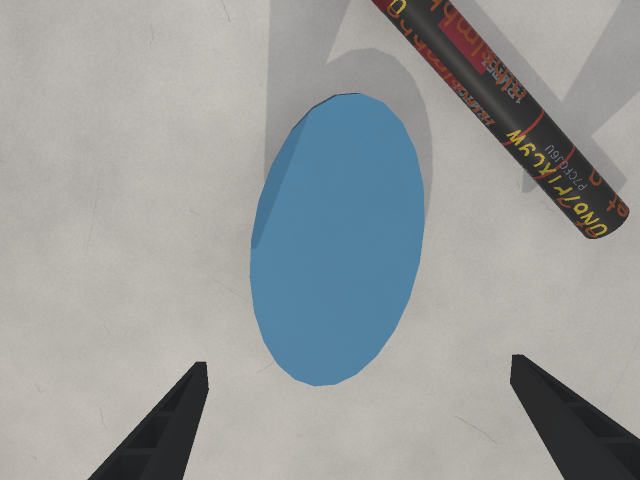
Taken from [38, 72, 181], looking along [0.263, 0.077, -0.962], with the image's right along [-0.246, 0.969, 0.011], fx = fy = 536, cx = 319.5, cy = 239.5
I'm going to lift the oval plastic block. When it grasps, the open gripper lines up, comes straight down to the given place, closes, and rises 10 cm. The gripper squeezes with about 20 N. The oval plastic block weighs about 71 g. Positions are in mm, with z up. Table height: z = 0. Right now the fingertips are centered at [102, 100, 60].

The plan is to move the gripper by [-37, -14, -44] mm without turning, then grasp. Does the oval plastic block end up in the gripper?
Yes
